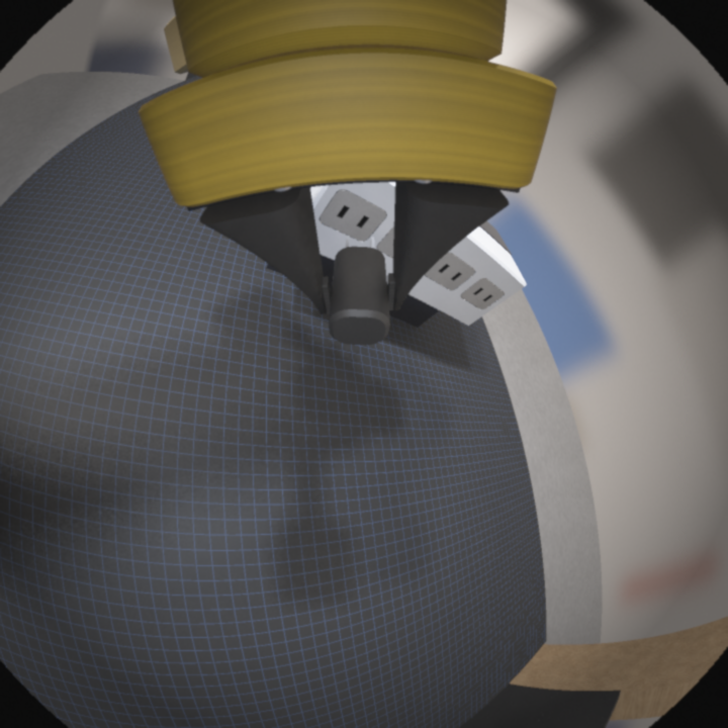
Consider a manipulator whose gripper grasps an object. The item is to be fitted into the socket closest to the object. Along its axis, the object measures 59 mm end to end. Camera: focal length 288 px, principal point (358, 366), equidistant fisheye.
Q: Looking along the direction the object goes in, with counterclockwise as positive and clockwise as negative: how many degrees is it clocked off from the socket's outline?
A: 29.7°

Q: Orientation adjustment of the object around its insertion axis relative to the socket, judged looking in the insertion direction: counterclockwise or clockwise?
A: clockwise

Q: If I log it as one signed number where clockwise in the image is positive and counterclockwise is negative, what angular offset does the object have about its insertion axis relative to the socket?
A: -29.7°

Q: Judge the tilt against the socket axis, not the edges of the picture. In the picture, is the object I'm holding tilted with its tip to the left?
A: No

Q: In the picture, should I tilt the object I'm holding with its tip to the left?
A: Yes

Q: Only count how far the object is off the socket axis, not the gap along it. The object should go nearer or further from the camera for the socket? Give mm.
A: Nearer, 4.7 mm.

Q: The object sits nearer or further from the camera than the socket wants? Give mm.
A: Further, 4.7 mm.

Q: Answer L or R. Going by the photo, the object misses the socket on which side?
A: R

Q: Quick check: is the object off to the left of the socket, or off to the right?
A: It's off to the right.

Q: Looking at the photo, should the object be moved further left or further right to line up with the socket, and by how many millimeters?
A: Further left, 2.8 mm

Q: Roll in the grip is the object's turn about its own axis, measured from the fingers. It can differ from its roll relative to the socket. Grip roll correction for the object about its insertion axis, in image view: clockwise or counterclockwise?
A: counterclockwise

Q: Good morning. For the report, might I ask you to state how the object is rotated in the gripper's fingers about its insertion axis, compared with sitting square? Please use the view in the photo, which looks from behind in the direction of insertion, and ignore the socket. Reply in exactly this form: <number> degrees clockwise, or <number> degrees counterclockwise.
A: 5.3 degrees clockwise
